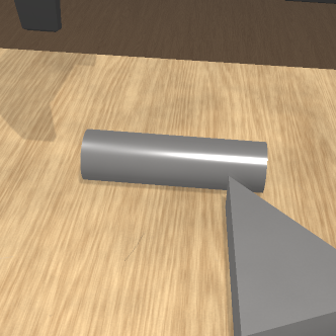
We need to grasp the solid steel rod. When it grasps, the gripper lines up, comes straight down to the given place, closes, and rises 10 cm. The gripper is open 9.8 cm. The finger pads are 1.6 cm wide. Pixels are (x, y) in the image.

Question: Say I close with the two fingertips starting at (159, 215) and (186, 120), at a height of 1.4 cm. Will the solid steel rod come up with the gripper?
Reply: Yes
